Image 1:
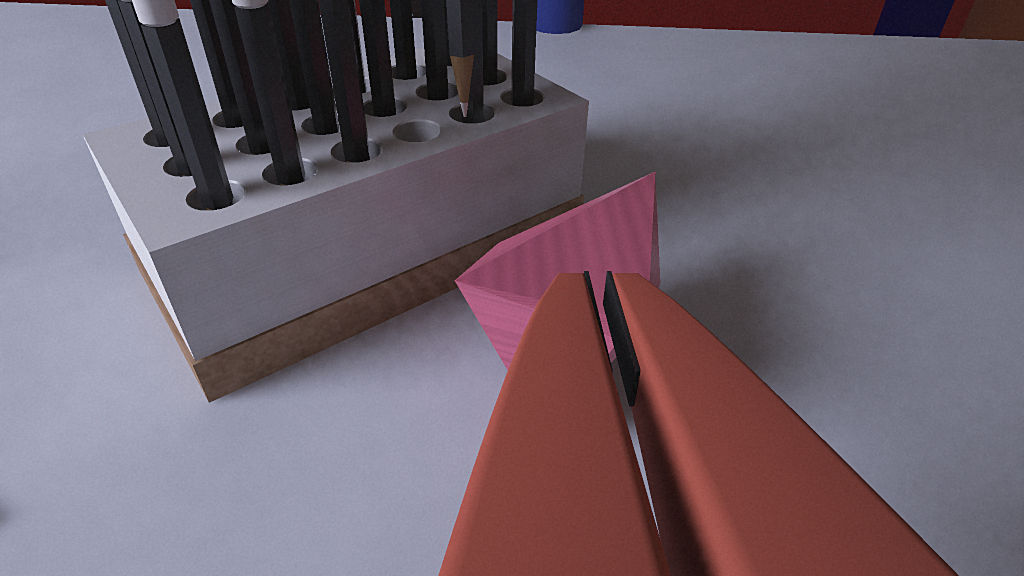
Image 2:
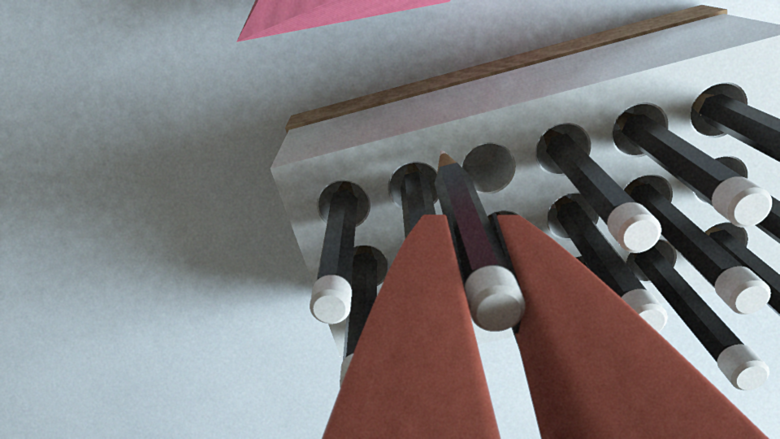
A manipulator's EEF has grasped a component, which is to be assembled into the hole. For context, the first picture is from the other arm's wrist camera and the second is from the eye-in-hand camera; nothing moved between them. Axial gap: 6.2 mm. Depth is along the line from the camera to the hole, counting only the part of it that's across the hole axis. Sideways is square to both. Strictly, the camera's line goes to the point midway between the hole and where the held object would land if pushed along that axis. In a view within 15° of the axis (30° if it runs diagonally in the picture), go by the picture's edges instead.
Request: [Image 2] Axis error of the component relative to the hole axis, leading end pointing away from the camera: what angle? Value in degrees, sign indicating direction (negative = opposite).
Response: 0
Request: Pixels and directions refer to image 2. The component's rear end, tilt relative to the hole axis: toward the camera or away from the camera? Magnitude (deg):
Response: 0°
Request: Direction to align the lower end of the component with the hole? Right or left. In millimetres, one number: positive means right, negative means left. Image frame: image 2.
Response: +11.1
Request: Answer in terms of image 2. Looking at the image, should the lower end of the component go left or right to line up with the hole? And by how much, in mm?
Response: right, 11.1 mm
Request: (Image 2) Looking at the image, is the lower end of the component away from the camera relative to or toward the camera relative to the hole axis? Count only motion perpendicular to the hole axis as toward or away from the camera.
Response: toward
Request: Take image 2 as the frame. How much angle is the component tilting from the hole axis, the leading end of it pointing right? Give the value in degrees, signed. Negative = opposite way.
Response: -1
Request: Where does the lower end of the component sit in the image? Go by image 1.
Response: (465, 116)
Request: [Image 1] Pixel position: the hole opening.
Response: (417, 130)
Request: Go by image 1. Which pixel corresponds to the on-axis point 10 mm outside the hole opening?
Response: (414, 104)
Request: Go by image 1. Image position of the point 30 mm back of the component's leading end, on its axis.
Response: (460, 30)
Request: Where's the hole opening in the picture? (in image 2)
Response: (488, 168)
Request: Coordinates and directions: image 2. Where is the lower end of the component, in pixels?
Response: (442, 151)
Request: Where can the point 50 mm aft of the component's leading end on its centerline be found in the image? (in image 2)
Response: (466, 221)
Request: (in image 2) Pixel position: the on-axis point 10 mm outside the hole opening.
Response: (493, 180)
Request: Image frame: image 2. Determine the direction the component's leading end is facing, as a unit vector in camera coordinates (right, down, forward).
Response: [-0.03, -0.43, 0.90]
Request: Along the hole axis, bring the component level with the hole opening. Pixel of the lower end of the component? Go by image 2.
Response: (440, 145)
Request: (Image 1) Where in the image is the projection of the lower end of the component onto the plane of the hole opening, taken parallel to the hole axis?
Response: (465, 132)
